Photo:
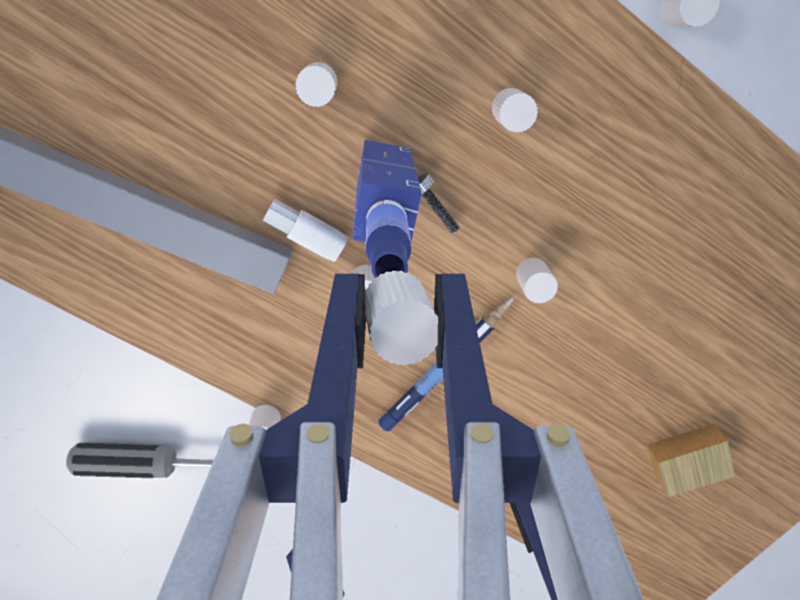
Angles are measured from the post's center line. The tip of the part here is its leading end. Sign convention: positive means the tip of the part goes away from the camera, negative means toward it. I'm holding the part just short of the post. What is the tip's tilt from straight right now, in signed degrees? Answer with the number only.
3
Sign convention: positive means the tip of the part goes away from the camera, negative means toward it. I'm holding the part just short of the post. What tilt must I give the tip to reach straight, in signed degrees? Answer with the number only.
-3
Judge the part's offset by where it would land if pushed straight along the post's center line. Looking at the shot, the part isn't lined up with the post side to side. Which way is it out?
Right
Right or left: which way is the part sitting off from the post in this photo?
right
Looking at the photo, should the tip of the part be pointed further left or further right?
It should be pointed further right.
